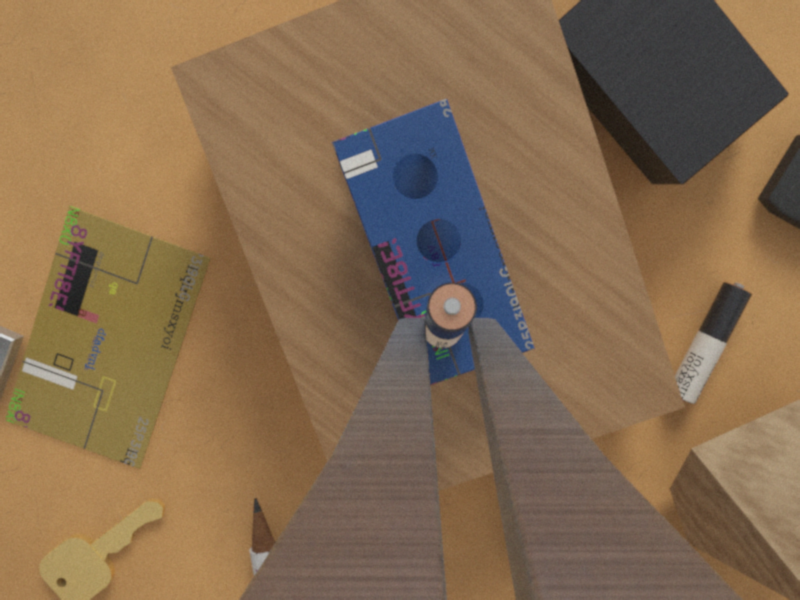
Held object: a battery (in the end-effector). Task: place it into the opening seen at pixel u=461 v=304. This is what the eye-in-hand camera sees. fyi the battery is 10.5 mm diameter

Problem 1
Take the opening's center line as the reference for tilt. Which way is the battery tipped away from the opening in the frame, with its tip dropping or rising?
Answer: dropping

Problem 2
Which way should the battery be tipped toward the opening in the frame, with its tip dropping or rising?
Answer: rising

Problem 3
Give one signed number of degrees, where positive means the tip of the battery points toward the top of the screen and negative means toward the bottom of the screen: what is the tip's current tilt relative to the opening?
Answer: -16

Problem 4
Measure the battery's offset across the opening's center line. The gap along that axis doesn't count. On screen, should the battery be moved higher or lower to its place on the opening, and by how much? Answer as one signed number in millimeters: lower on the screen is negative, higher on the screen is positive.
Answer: +6.2 mm

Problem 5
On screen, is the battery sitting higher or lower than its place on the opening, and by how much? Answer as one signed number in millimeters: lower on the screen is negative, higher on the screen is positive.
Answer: -6.2 mm

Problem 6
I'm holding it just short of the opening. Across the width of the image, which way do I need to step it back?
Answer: To the right.

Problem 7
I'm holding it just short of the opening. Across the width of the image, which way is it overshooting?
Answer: To the left.
